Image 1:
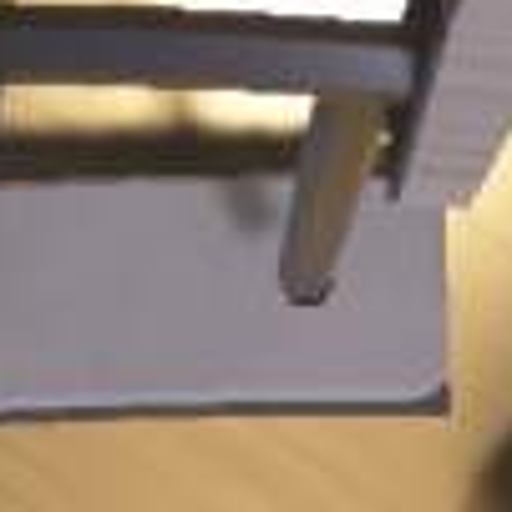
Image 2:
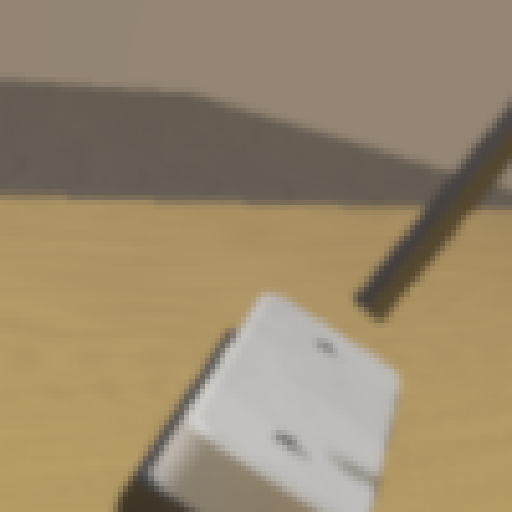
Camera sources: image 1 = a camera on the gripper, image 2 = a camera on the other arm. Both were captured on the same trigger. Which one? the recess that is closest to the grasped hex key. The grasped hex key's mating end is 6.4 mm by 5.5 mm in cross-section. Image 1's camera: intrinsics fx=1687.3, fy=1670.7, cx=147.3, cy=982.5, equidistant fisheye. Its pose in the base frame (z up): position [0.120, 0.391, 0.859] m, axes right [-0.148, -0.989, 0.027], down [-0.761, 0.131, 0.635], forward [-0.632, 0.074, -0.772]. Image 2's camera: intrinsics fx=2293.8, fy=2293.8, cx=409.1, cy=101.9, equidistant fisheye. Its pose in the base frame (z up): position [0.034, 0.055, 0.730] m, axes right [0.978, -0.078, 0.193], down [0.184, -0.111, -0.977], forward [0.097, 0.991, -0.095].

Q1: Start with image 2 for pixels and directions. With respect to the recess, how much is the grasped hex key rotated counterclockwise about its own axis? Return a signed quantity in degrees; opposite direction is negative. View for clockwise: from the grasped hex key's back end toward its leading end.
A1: -5

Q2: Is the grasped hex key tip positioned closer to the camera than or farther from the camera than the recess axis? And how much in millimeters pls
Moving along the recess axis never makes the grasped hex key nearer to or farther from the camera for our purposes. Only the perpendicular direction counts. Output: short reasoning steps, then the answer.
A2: Leading end at (367, 311), recess at (294, 445)
Gap along the axis ≈ 21.8 mm
Pushed straight in, it lands at (285, 434)
Its miss has a component of 4.6 px farther from the camera
Scale that way ≈ 1.7 px/mm
Offset = 4.6 / 1.7 = 2.7 mm
Final answer: 2.7 mm farther

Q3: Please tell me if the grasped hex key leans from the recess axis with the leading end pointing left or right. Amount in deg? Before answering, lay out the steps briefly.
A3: Leading end at (367, 311)
20 mm back along its center line: (454, 203)
If it were straight, that would be at (443, 196)
The difference has a component of 13.2 px right
At about 7.02 px/mm, that's 13.2 / 7.02 = 1.9 mm
Its back end leans asin(1.9 / 20) = 5° that way, so its leading end points left
Final answer: 5 deg left

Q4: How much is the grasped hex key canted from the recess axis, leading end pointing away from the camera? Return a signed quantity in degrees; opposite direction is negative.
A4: -3
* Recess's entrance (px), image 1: (306, 282)
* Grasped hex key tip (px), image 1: (303, 276)
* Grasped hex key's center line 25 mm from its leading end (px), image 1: (317, 226)
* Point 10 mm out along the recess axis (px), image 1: (315, 273)
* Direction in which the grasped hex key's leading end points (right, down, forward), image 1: [0.03, -0.21, 0.98]
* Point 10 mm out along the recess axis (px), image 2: (331, 389)
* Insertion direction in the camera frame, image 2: [-0.55, 0.83, 0.10]
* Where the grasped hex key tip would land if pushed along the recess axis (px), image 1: (285, 295)

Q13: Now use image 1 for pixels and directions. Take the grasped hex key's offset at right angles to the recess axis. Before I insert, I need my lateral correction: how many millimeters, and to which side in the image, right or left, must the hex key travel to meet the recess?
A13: 2.7 mm, right
